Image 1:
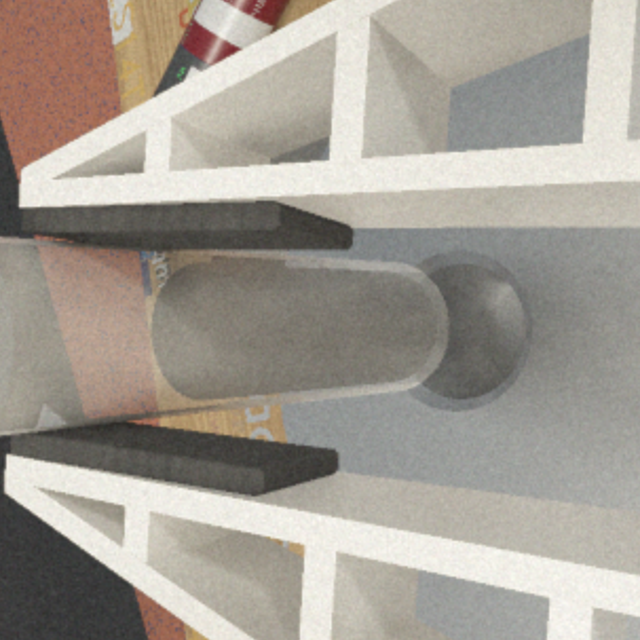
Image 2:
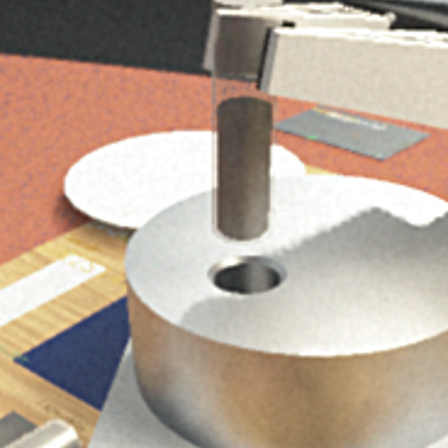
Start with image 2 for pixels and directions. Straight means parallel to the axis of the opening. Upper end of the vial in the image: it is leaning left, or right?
right
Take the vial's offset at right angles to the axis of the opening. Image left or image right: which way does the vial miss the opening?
Image left
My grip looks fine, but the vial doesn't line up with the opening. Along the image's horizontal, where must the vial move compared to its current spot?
To the right of it.
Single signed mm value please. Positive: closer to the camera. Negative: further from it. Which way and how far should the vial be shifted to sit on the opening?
-0.6
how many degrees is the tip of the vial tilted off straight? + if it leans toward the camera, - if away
-2°
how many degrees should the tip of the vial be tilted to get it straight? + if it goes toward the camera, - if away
+2°
